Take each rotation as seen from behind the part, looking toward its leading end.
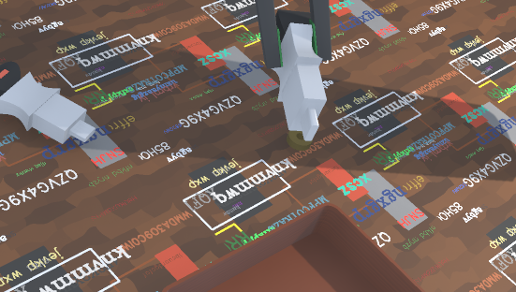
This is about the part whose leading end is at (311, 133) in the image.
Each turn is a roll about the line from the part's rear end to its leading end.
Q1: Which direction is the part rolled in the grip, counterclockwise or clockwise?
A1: Counterclockwise
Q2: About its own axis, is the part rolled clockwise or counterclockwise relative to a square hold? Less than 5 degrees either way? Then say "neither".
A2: Counterclockwise
